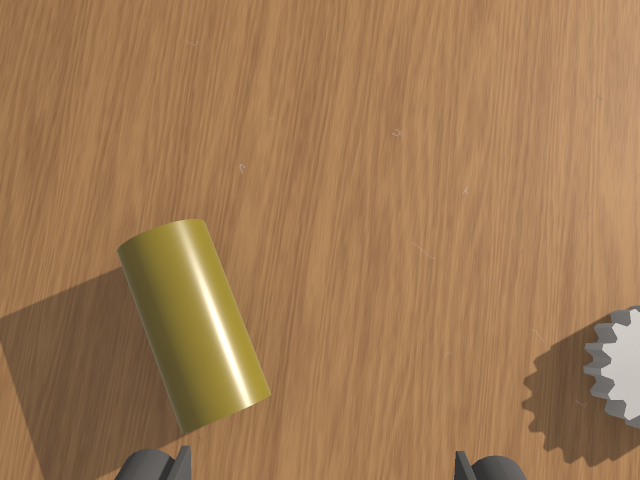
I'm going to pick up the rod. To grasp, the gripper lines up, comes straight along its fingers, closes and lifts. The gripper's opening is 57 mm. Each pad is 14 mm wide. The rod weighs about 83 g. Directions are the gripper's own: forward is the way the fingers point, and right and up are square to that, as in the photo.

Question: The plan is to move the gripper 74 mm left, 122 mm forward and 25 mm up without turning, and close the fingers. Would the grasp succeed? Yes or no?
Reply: No

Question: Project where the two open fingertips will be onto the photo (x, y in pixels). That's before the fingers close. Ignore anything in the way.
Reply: (80, 246) and (217, 248)
